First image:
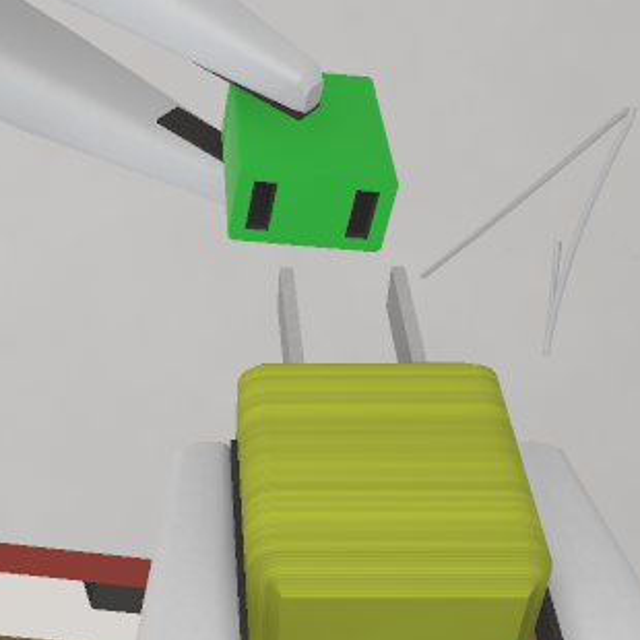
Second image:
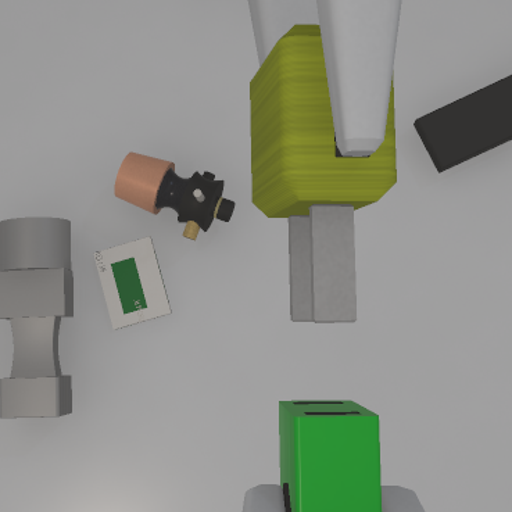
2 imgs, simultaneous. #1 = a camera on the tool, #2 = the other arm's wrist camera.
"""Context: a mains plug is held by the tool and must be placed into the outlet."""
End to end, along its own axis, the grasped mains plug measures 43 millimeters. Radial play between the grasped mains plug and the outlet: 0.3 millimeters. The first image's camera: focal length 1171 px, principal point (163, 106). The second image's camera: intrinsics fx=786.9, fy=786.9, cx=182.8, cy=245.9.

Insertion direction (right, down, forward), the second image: [0.01, 1.00, -0.08]
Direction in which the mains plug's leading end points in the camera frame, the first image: [0.01, -0.57, 0.82]
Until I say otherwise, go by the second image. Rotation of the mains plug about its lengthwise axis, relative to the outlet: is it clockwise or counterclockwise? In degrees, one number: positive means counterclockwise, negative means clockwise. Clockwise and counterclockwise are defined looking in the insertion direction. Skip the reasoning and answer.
7
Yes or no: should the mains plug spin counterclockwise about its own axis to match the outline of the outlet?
No
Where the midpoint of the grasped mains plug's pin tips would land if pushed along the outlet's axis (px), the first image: (327, 213)
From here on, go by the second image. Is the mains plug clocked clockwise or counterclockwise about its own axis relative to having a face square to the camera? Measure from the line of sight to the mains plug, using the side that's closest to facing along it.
Counterclockwise
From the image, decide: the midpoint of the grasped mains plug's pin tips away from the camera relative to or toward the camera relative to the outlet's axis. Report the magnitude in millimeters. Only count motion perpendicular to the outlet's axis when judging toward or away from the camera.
Away, 2 mm
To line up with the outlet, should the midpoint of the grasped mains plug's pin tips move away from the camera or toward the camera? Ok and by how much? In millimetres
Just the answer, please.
Toward, 2 mm
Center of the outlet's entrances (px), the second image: (324, 407)
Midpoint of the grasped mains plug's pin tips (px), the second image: (321, 322)
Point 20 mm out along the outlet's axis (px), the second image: (321, 274)
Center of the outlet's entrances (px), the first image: (311, 210)
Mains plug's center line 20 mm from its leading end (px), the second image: (318, 193)
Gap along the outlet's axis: 13 mm
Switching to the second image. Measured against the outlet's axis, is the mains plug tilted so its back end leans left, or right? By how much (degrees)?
0°
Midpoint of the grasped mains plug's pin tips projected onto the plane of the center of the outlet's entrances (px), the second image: (324, 406)
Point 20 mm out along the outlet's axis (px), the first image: (329, 327)
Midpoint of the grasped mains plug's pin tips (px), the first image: (339, 284)
